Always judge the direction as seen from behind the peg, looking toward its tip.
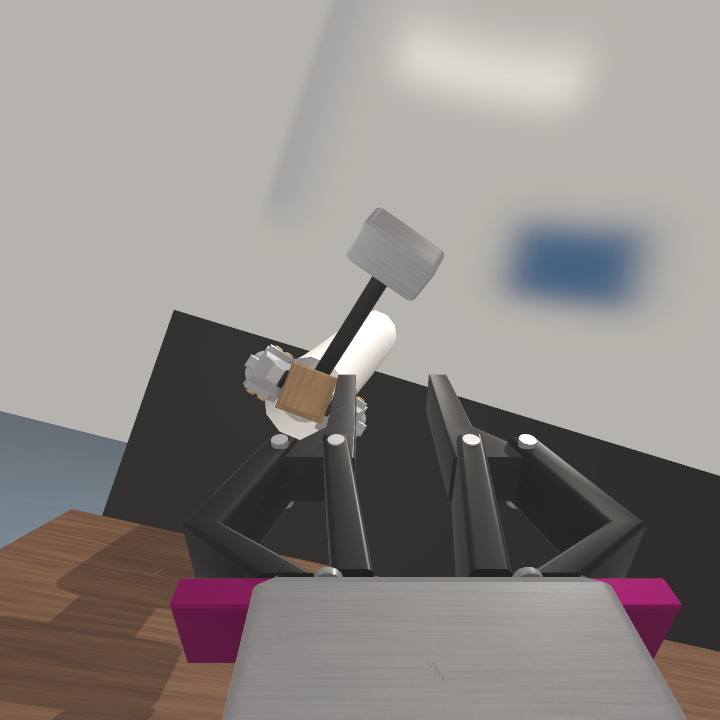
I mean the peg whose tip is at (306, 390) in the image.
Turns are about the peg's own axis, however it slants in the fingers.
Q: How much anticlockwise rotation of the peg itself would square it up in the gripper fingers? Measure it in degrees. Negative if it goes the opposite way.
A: 11
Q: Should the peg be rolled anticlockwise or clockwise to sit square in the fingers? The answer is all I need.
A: anticlockwise
